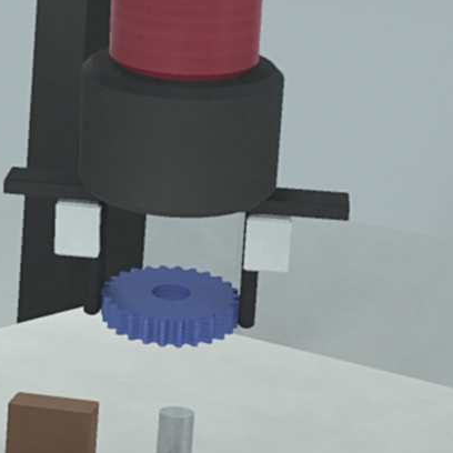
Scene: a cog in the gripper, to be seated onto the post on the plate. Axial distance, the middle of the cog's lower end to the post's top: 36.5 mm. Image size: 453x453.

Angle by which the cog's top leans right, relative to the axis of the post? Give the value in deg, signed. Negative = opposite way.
-0.9
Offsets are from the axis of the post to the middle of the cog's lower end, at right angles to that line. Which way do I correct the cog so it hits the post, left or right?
right
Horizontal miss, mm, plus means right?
-5.5 mm
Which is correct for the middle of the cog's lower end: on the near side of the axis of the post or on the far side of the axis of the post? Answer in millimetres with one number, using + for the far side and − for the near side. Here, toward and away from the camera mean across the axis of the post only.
+3.7
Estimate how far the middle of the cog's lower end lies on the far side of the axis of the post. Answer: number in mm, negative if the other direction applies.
+3.7
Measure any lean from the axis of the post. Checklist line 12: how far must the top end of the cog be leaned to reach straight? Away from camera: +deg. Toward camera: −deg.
10.4°
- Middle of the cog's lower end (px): x=169, y=317
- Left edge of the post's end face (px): x=159, y=410
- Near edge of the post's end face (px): x=176, y=417
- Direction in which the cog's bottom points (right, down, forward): [-0.05, 0.96, 0.28]
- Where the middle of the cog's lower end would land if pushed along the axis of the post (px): x=163, y=408
